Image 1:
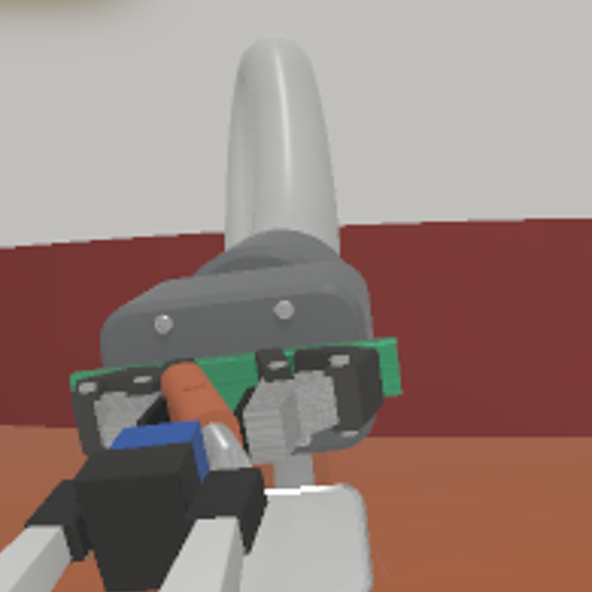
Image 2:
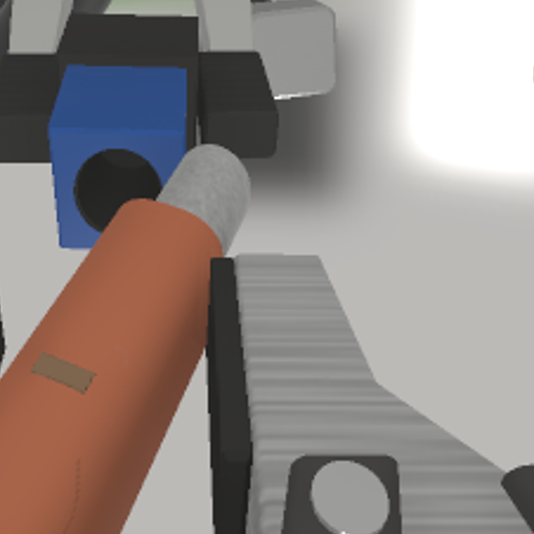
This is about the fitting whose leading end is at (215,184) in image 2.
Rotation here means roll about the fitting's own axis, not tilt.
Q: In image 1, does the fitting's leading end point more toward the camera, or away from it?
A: Toward

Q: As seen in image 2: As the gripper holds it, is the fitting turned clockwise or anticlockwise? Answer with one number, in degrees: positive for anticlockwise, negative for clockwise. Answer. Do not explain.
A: +0.6

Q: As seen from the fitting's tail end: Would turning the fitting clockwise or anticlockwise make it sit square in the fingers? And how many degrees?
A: Clockwise, 0.6°

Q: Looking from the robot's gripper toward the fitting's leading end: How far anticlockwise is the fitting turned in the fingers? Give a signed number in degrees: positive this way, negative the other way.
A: +0.6

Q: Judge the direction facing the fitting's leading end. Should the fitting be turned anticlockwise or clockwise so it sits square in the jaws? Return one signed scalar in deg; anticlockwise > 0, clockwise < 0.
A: +0.6
